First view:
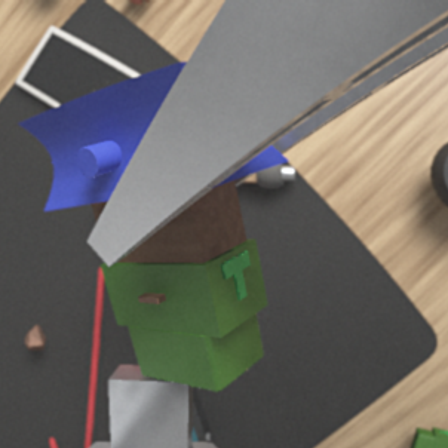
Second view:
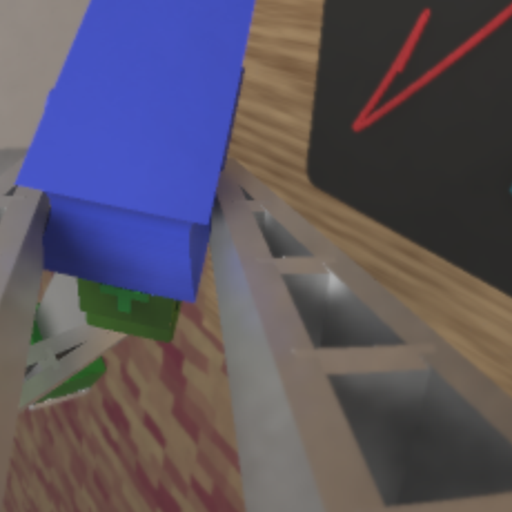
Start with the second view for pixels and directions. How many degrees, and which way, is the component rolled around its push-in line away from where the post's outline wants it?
36° clockwise.
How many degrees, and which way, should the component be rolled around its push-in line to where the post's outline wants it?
36° counterclockwise.
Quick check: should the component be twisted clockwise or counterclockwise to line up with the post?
counterclockwise
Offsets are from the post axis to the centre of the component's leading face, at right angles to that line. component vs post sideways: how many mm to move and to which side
1.8 mm, left
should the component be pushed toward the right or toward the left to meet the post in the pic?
toward the left
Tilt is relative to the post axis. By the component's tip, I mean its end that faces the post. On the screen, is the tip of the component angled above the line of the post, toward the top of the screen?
No
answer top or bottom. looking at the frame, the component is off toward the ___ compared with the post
bottom
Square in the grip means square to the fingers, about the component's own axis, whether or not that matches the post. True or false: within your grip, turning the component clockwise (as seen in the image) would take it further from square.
True
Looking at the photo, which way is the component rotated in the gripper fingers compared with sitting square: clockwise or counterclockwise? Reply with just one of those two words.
clockwise
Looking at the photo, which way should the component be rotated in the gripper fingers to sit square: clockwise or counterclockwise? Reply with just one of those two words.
counterclockwise
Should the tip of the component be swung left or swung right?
It should be swung left.
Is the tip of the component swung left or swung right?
It's swung right.
